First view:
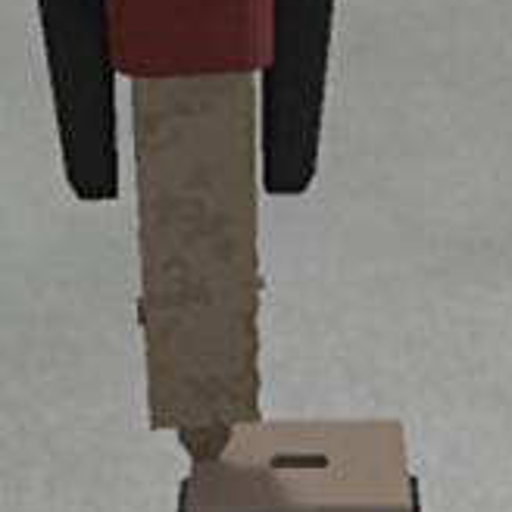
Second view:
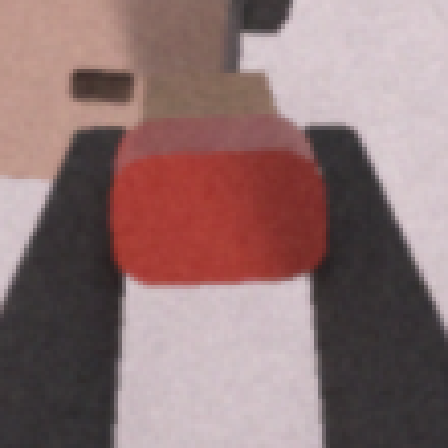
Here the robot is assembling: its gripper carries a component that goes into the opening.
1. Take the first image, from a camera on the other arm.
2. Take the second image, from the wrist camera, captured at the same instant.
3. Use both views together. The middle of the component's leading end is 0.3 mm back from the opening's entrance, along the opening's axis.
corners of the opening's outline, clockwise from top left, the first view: (270, 454), (327, 453), (328, 467), (269, 468)

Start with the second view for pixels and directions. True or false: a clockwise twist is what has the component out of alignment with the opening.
False
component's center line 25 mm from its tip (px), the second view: (210, 146)
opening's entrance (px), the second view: (102, 86)
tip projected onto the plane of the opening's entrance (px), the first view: (205, 459)

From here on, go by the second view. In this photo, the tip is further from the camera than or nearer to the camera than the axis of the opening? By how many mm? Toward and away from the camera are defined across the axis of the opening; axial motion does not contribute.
1 mm further
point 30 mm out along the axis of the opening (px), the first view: (296, 127)
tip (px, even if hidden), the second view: (205, 100)
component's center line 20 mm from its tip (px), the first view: (198, 261)

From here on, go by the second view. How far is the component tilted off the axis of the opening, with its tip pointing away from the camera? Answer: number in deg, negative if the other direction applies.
12

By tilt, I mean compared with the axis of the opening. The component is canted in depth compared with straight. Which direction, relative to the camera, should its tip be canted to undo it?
Toward the camera
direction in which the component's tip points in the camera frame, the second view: [-0.01, 0.02, 1.00]
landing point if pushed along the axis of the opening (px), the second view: (205, 99)
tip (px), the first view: (205, 456)

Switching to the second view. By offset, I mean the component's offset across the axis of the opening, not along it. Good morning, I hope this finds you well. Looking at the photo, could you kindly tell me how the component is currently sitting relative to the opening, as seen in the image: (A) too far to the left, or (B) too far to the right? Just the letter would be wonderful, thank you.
B

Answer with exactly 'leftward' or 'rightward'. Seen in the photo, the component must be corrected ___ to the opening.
leftward
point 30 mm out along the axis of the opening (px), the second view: (87, 229)
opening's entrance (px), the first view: (298, 460)
